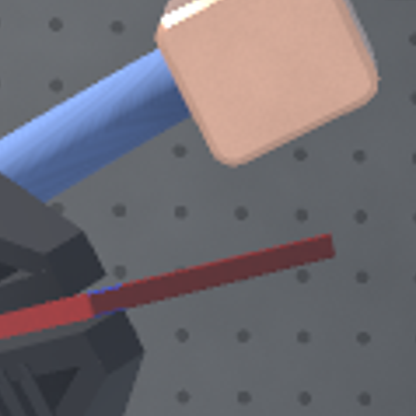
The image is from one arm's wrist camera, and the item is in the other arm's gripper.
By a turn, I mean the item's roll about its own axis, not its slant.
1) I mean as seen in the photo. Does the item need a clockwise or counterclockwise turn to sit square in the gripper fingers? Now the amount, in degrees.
16° counterclockwise
